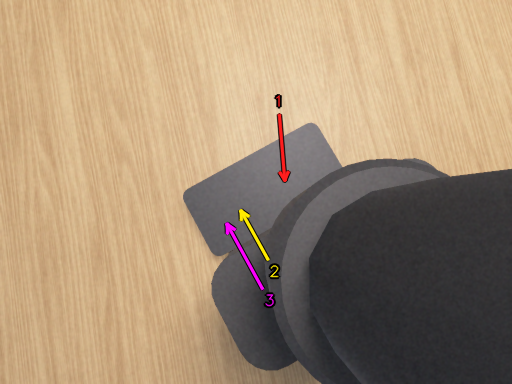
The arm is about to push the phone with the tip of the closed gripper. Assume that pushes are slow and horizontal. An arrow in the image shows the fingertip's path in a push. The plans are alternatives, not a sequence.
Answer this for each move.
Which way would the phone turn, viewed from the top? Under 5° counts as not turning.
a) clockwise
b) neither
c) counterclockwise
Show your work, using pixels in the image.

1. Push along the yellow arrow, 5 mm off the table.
Center of mass: (265, 188)
Path: (267, 259) to (241, 210)
Looking along the push, its line passes 34 mm left of the center of mass.
Pushing on the left turns it clockwise.
Answer: a

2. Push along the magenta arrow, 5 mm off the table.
Center of mass: (265, 188)
Path: (262, 288) to (227, 224)
Looking along the push, its line passes 53 mm left of the center of mass.
Pushing on the left turns it clockwise.
Answer: a
